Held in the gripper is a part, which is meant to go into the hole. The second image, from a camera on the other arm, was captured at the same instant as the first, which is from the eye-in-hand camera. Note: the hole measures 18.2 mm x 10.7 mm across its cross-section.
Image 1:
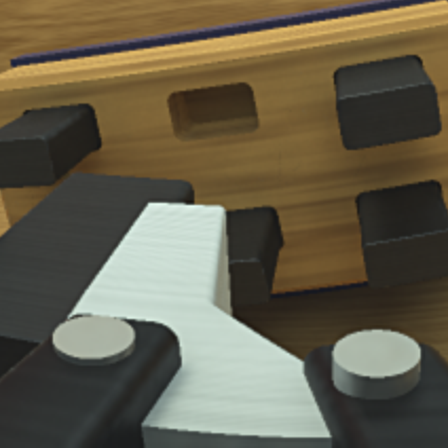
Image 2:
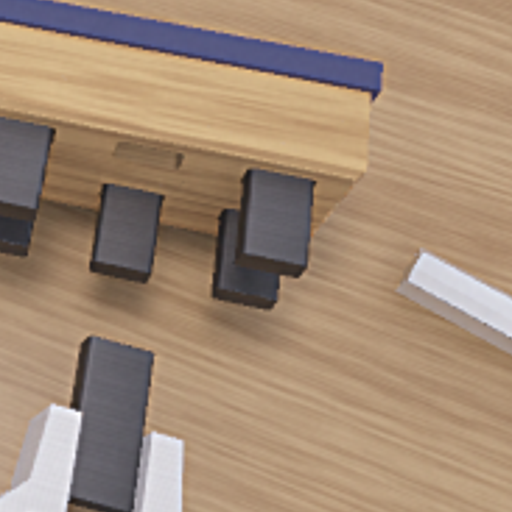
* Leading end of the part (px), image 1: (131, 210)
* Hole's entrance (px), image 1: (212, 112)
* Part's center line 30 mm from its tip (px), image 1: (40, 328)
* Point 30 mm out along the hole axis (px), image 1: (179, 157)
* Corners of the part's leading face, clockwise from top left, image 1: (68, 171), (193, 180), (197, 247), (75, 236)
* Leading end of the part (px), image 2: (117, 348)
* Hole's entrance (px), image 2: (148, 155)
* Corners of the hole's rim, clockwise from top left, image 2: (117, 140), (186, 154), (178, 171), (111, 157)
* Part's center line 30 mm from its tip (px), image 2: (98, 469)
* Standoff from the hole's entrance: 54.8 mm
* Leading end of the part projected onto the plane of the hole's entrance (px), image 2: (147, 154)
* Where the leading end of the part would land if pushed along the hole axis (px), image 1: (209, 109)

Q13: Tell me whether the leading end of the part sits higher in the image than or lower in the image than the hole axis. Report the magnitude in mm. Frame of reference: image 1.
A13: Higher, 0.7 mm

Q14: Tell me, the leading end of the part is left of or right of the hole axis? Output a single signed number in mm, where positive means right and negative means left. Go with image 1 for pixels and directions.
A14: -0.6

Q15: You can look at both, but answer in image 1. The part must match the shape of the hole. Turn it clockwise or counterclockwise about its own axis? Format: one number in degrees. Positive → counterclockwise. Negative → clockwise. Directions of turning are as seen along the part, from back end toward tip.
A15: 10

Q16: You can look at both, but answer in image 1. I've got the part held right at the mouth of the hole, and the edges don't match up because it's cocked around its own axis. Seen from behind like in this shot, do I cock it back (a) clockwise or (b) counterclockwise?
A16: b
